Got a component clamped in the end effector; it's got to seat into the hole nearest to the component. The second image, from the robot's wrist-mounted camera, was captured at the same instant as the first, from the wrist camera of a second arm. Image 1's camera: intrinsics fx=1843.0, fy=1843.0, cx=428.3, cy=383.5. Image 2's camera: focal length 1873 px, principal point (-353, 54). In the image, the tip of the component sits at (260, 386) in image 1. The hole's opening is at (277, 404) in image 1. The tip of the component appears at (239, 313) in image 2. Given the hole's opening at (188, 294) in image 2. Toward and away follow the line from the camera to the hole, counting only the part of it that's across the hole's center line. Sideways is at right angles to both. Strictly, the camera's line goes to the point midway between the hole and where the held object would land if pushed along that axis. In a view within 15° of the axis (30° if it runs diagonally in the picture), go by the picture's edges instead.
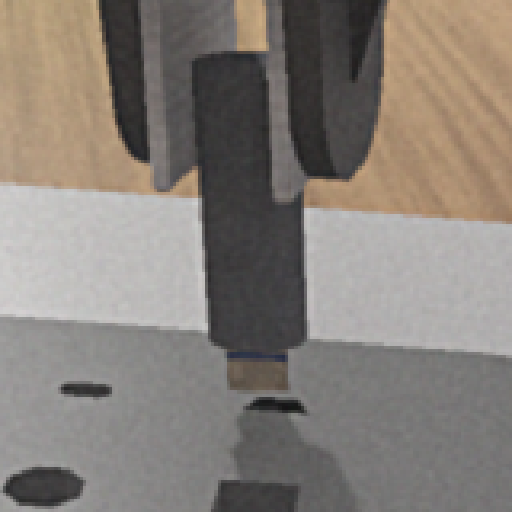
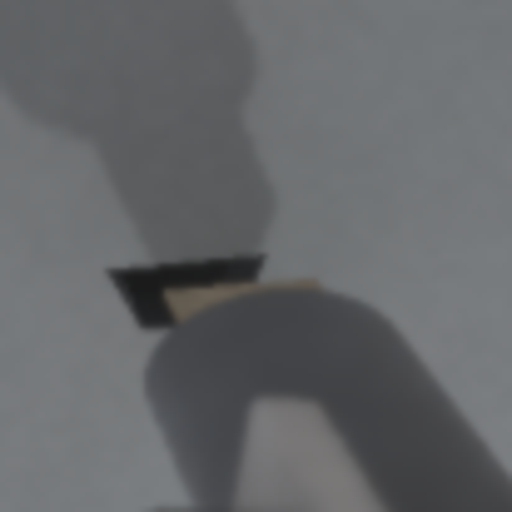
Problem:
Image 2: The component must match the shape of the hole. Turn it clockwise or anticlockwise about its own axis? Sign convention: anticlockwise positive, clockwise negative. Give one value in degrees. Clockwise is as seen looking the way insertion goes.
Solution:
2.3
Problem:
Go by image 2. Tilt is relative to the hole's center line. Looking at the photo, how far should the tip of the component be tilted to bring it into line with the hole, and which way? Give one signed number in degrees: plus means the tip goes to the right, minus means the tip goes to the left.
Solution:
4.1°
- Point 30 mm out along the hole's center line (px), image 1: (290, 72)
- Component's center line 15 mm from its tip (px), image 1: (252, 224)
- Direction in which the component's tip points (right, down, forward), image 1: [0.00, 0.89, 0.45]
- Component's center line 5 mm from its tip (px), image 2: (278, 379)
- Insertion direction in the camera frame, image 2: [0.12, -0.30, 0.95]
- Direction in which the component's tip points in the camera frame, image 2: [0.05, -0.30, 0.95]
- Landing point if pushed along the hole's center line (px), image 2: (231, 293)
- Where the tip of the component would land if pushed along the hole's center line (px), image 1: (260, 402)
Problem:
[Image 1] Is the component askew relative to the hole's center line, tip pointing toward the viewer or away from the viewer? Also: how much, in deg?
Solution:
Toward, 0.7 degrees
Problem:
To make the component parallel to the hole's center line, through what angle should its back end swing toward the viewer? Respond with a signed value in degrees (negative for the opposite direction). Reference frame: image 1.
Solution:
0.7
